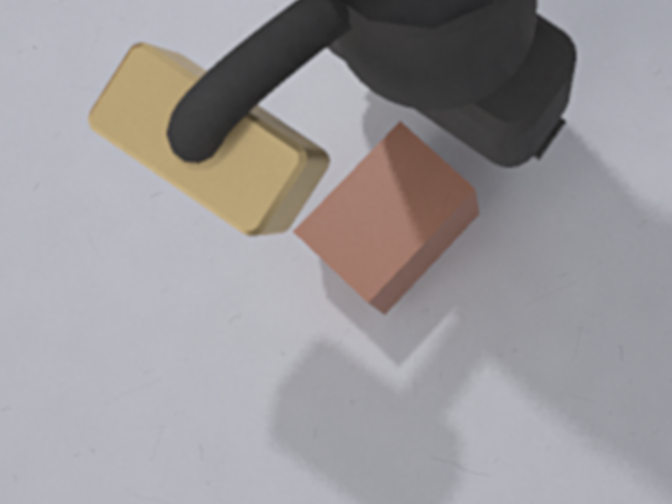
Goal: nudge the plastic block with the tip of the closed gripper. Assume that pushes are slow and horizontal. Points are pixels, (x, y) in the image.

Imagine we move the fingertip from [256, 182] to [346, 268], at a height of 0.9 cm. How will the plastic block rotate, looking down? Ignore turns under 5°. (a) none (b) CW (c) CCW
c
